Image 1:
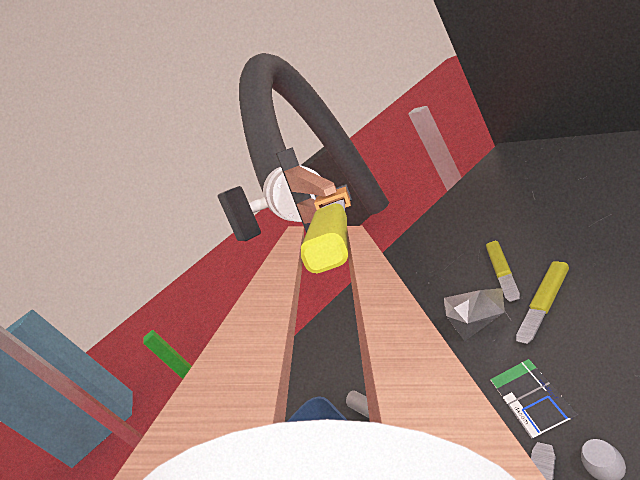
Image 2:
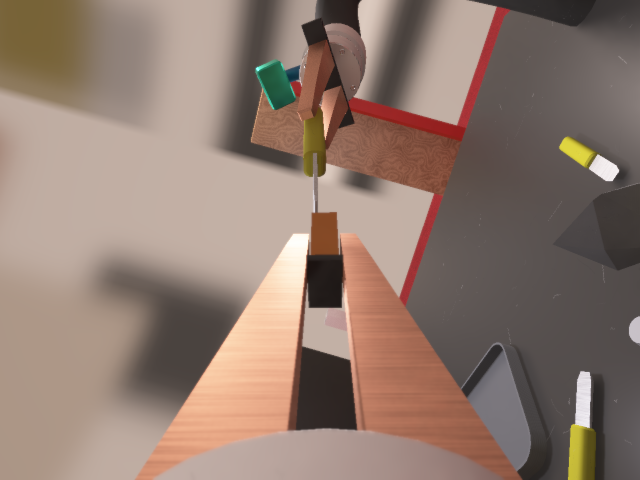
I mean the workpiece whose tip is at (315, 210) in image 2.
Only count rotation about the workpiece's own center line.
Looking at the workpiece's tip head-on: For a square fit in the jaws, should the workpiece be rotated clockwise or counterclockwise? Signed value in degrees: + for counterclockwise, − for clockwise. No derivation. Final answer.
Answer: 21

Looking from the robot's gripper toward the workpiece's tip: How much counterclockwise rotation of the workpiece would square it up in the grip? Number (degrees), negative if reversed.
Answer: -21

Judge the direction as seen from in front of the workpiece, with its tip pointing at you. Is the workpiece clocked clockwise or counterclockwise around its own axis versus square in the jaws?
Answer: Clockwise

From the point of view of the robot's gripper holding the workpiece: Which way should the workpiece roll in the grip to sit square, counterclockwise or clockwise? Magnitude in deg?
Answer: Clockwise, 21°
